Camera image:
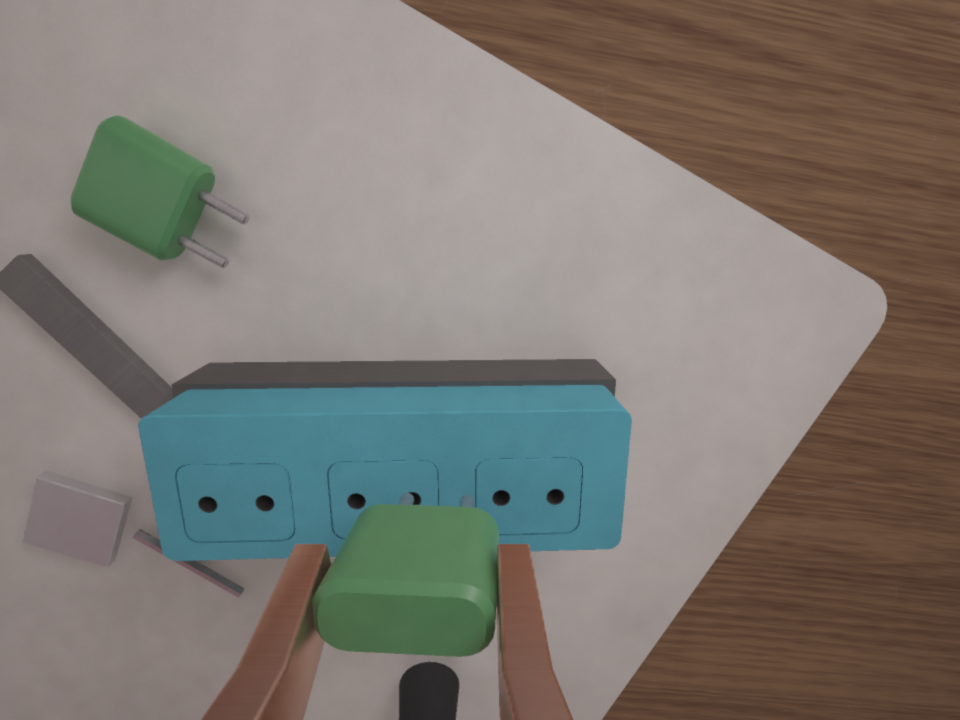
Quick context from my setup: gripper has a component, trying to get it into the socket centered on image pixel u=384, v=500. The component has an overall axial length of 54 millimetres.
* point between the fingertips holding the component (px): [414, 570]
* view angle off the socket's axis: 32°
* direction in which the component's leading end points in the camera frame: [0.06, -0.23, 0.97]
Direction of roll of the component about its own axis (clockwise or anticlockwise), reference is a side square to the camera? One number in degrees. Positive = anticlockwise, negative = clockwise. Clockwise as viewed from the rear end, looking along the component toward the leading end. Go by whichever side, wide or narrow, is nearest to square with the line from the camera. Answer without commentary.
16
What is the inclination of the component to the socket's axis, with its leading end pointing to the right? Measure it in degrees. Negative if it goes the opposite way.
6
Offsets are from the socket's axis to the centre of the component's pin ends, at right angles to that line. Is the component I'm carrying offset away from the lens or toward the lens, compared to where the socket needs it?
It's offset toward the lens.
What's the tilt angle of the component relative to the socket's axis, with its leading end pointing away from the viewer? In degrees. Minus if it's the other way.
1
